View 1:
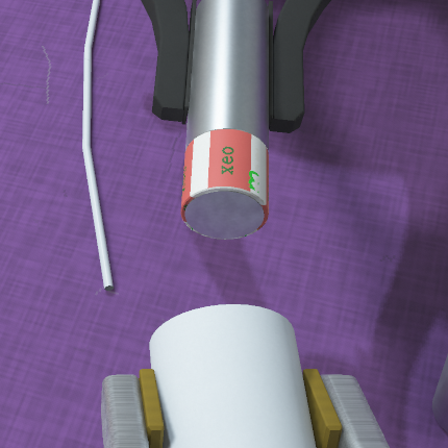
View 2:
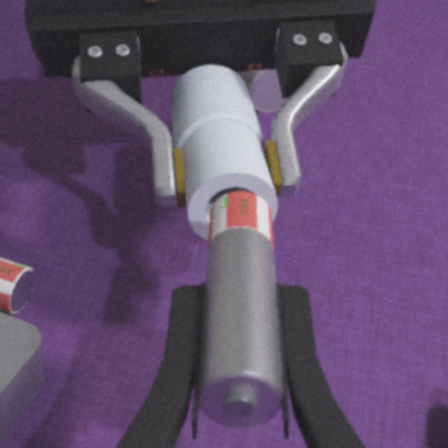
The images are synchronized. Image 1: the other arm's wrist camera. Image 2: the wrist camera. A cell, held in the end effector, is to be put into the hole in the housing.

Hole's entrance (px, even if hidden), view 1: (221, 341)
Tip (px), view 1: (224, 215)
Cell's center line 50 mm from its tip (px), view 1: (231, 14)
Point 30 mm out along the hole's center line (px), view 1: (202, 199)
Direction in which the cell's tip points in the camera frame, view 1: [-0.14, 0.81, -0.56]
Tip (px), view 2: (240, 215)
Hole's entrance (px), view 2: (233, 209)
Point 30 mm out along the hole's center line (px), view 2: (251, 292)
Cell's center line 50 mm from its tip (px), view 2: (240, 402)
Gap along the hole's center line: 17 mm
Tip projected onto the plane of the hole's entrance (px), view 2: (230, 173)
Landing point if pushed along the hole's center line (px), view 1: (237, 304)
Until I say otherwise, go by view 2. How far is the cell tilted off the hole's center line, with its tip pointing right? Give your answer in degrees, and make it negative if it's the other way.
8
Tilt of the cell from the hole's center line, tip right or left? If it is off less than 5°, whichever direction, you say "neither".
Right
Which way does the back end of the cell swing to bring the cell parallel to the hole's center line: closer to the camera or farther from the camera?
Farther
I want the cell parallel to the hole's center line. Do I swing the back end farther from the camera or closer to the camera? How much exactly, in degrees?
Farther, 2°
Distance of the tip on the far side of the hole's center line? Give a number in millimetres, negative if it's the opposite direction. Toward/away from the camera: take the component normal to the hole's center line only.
-12
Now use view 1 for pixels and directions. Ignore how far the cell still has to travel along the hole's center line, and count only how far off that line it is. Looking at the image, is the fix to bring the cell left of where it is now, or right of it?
The fix is to bring it left.
